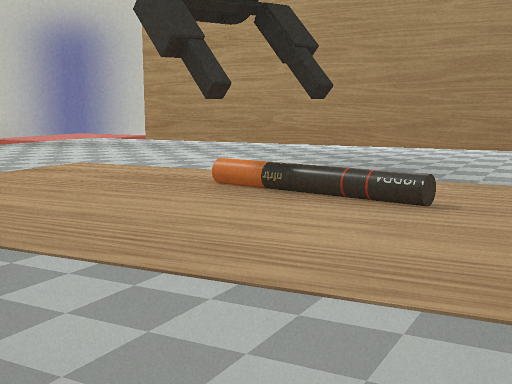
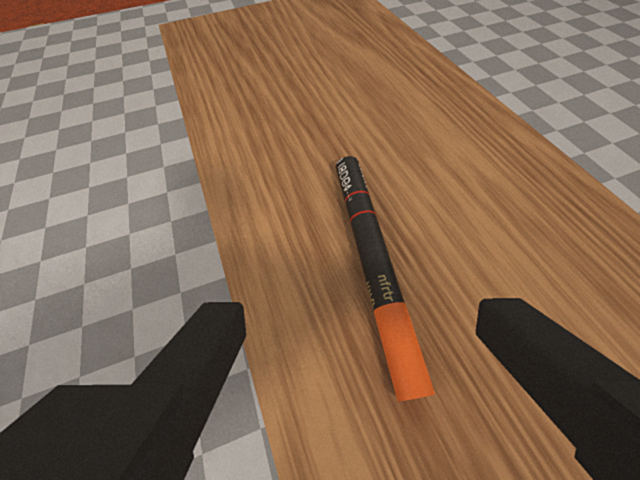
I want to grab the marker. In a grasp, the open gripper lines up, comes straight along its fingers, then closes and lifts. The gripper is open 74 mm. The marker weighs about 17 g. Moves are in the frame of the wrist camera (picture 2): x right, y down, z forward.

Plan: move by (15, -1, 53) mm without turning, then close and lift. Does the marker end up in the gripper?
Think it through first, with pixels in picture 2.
Open fingertips: (301, 289) and (447, 287)
Their height above the table: 11 mm
Way in: clear.
The fingers overlap it by 14 mm from their tips.
Width at the pads: 15 mm
Once gripped, the pads press on it about 10° from head-on.
Weight: about 17 g
Center of mass: (374, 256)
The pads can hold that.
Answer: Yes

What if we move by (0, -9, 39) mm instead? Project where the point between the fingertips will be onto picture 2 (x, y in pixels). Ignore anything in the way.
(347, 275)

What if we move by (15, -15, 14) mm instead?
(395, 267)

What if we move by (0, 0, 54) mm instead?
(344, 289)

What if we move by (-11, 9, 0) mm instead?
(326, 347)
